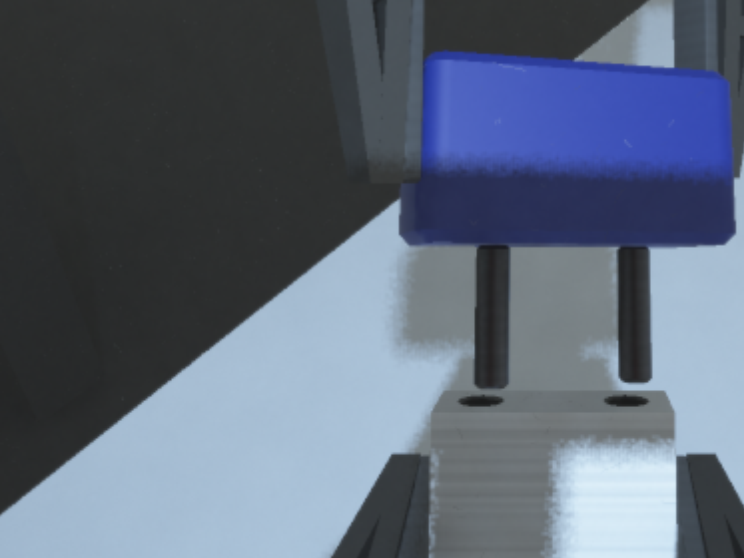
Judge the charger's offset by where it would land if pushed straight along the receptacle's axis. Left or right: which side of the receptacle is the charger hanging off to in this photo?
right

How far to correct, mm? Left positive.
1.5 mm

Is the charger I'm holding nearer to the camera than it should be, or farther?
It's nearer than it should be.

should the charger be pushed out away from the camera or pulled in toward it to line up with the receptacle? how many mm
pushed out away from the camera, 4.8 mm

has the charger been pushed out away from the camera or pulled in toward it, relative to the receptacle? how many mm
pulled in toward the camera, 4.8 mm

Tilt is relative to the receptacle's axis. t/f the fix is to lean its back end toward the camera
true
